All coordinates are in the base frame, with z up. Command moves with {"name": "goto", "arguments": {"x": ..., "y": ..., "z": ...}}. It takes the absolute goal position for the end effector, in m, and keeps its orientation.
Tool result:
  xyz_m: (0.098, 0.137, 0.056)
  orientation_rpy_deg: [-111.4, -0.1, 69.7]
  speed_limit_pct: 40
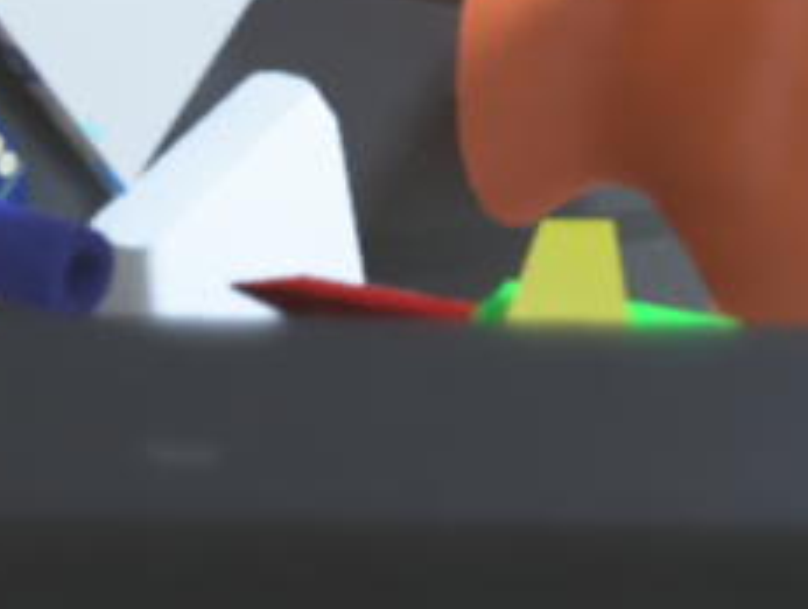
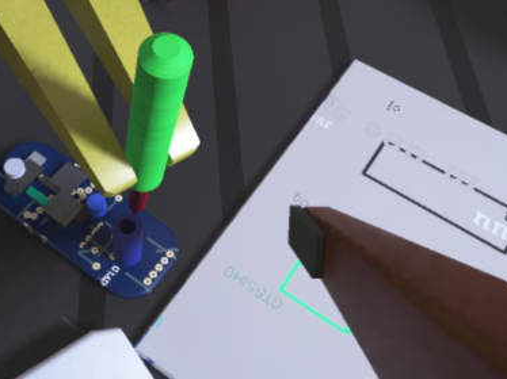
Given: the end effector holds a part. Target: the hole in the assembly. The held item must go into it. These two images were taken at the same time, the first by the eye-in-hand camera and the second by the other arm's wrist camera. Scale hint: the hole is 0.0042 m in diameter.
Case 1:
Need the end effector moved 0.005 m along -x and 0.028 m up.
{"name": "goto", "arguments": {"x": 0.093, "y": 0.137, "z": 0.084}}
